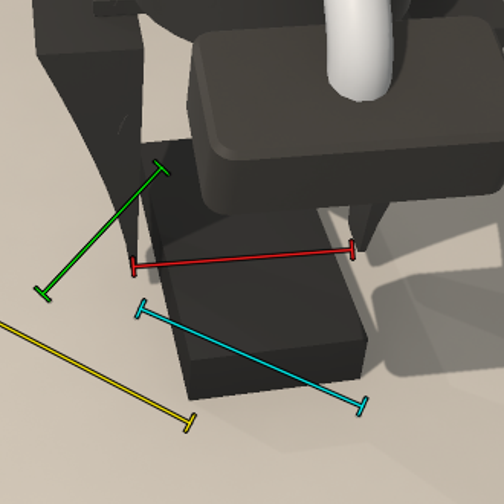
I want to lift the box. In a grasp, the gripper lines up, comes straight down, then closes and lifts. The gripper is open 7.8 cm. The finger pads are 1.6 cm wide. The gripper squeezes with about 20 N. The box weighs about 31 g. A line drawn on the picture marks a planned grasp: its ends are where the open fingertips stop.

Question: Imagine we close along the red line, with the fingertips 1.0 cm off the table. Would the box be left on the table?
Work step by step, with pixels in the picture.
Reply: Open fingertips: (133, 266) and (352, 249)
Way in: clear.
The fingers overlap it by 1.0 cm from their tips.
Width at the pads: 5.7 cm
Once gripped, the pads press on it head-on.
Weight: about 31 g
Center of mass: (241, 252), 0.3 cm horizontally from the middle of where it's gripped
The pads can hold that.
Answer: No.
